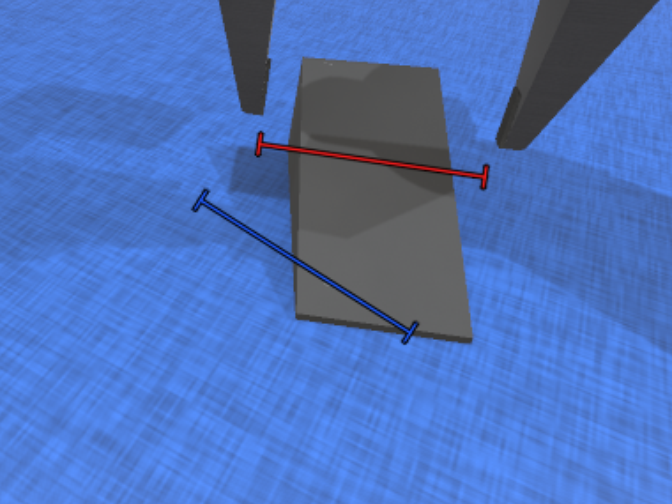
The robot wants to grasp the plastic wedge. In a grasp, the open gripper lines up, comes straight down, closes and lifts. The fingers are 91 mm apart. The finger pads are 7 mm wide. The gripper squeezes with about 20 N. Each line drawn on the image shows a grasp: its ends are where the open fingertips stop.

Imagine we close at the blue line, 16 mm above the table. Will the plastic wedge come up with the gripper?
No
